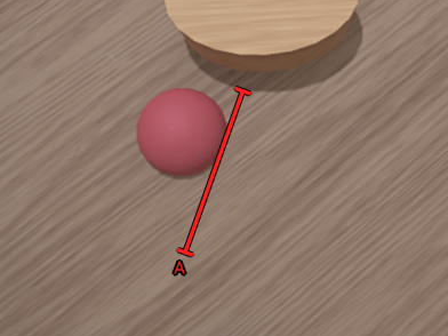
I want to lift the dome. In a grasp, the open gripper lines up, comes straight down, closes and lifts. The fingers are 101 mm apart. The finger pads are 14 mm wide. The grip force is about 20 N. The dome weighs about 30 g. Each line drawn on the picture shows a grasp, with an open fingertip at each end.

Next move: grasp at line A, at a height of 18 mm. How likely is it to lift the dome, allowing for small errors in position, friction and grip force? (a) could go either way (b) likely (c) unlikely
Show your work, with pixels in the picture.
Open fingertips: (185, 252) and (242, 91)
Way in: clear.
Between the pads: nothing. They close 2 mm to the side of it.
Answer: c
